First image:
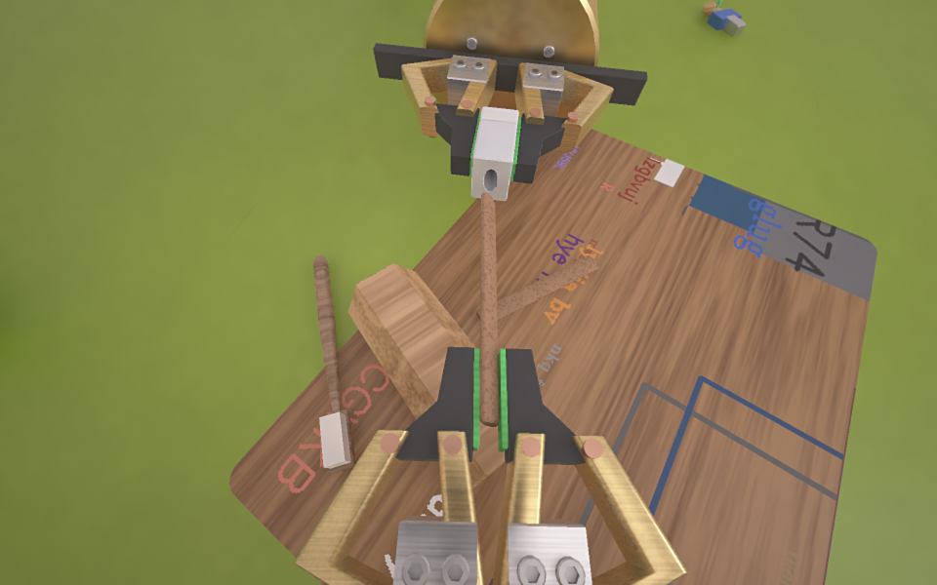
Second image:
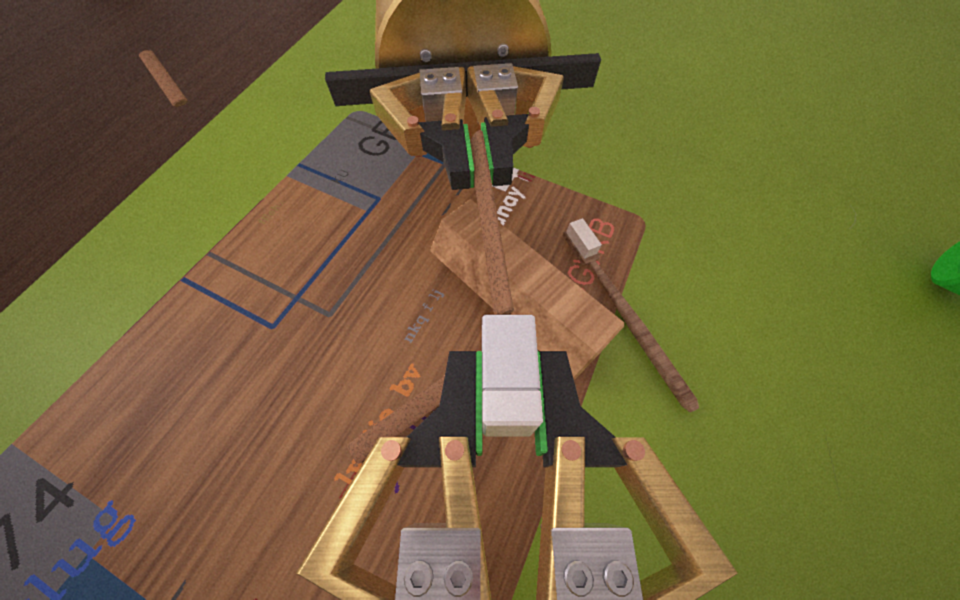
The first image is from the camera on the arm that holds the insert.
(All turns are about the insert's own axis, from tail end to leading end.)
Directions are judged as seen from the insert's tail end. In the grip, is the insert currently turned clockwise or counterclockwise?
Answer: Counterclockwise

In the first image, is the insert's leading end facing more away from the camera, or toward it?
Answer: Away

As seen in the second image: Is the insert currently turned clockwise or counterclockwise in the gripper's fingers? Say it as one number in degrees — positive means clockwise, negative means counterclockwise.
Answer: +21
